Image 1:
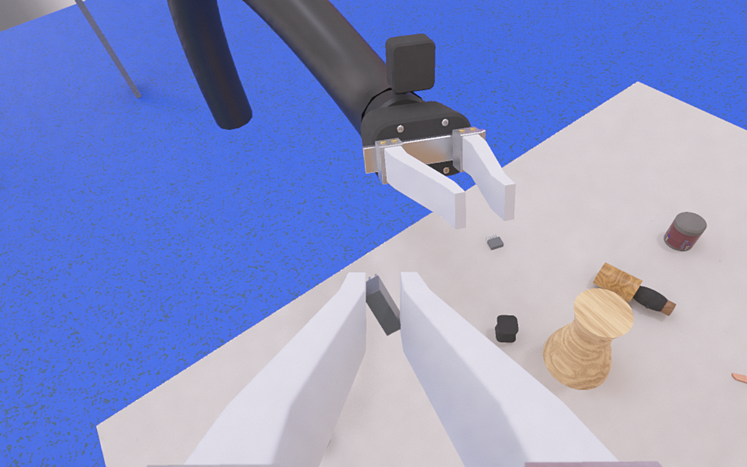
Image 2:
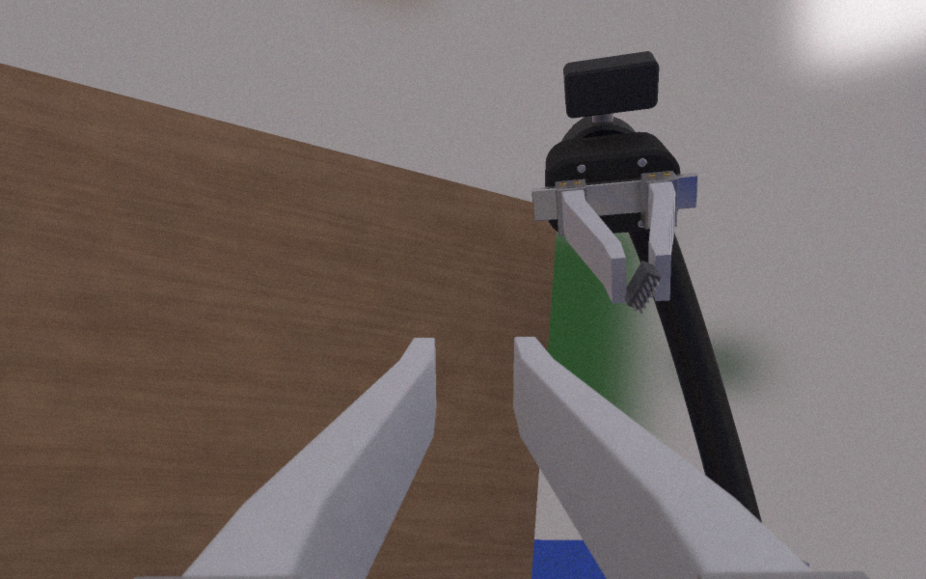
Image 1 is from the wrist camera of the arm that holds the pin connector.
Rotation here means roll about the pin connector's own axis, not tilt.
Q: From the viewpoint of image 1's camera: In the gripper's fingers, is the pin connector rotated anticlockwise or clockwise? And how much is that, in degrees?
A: Anticlockwise, 29°
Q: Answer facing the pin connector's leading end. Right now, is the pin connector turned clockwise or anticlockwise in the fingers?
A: Clockwise
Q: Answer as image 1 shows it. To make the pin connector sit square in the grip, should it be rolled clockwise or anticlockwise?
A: Clockwise
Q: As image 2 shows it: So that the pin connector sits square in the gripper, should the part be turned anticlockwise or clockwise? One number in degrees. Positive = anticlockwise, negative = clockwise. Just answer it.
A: 29
